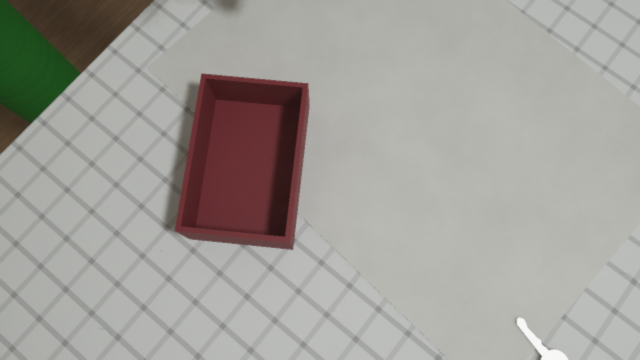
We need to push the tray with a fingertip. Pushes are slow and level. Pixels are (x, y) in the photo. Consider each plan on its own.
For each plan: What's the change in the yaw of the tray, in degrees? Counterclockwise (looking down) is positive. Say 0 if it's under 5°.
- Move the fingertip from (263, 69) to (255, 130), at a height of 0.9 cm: 0
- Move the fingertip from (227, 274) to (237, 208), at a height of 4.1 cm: 0
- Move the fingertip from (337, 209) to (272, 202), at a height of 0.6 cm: -16
